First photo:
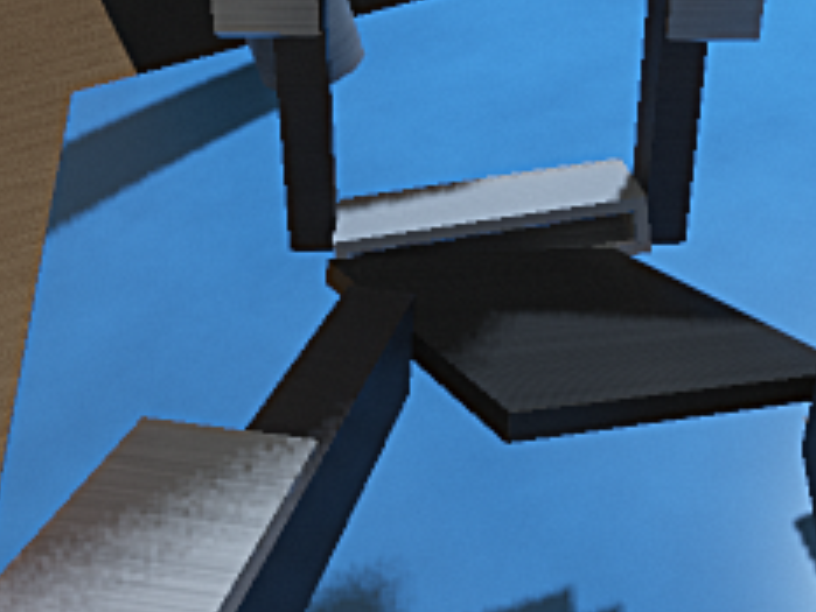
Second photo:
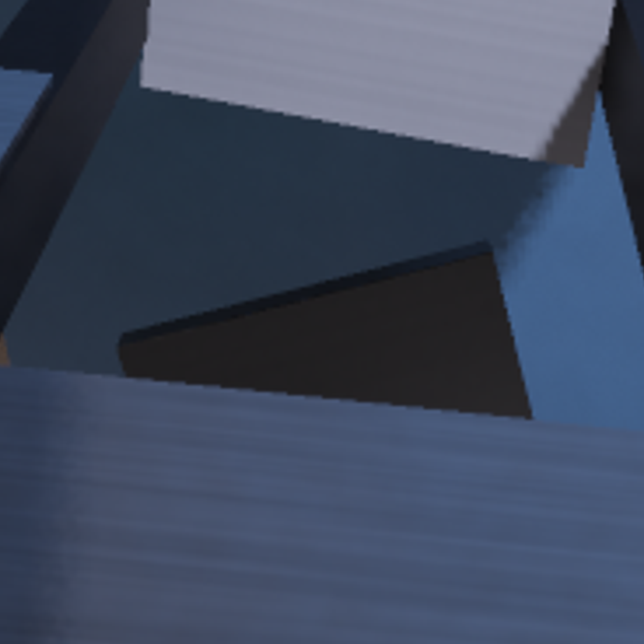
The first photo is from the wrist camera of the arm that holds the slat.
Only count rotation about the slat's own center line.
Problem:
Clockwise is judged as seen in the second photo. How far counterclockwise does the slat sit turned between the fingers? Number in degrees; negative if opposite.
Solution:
-2

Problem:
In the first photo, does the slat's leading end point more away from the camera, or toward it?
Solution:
Away

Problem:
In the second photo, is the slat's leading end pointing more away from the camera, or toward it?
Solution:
Toward

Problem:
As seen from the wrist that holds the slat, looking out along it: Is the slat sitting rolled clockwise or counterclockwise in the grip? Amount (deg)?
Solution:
Counterclockwise, 2°

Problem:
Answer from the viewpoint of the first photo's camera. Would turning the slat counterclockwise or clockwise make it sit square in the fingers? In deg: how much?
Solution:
Clockwise, 2°
